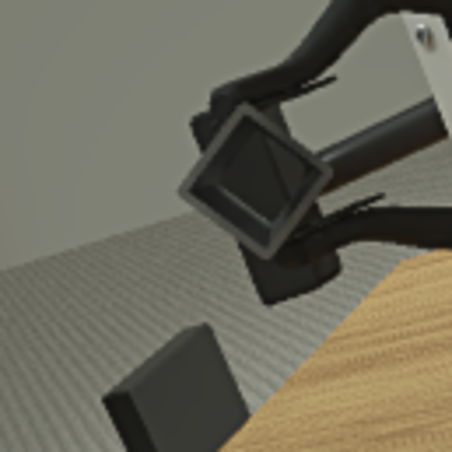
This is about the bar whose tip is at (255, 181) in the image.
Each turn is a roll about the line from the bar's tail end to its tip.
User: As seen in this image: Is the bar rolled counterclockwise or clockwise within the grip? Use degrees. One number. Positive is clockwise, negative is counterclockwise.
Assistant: -31

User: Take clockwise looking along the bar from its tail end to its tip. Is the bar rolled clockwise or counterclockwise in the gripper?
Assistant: Clockwise
